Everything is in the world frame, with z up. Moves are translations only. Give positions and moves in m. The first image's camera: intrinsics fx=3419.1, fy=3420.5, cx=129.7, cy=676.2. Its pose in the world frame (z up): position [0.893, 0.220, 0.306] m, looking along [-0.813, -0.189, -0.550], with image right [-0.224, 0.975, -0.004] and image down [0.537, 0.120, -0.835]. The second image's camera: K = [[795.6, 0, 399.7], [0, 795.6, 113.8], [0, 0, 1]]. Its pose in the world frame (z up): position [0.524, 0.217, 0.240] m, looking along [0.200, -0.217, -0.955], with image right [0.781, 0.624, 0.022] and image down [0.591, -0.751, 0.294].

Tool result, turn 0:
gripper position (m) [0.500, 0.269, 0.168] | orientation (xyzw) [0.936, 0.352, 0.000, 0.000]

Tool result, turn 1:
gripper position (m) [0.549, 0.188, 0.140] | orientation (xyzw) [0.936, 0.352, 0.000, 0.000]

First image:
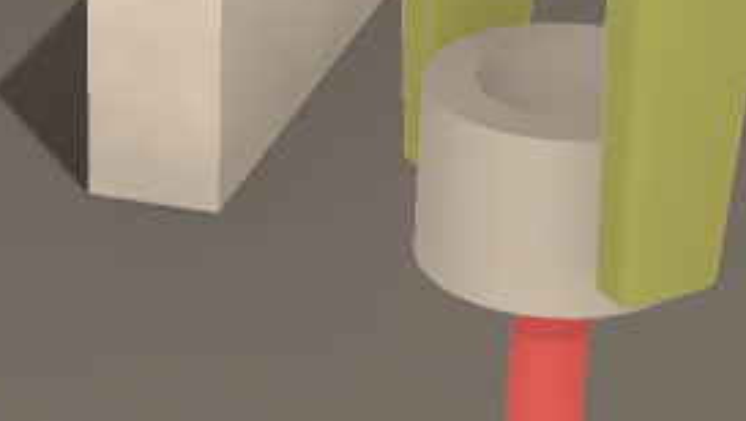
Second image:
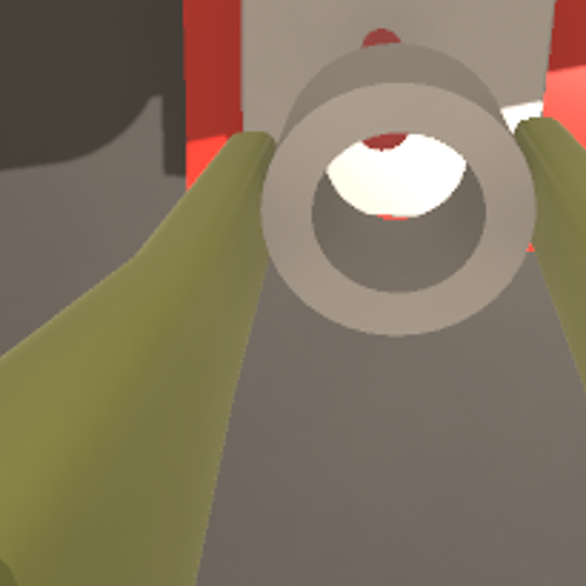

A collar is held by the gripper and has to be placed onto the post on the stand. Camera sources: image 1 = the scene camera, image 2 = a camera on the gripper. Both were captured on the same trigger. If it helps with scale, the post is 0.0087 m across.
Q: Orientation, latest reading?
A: [0.936, 0.352, 0.000, 0.000]

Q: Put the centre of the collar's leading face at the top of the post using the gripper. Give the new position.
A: [0.547, 0.188, 0.132]
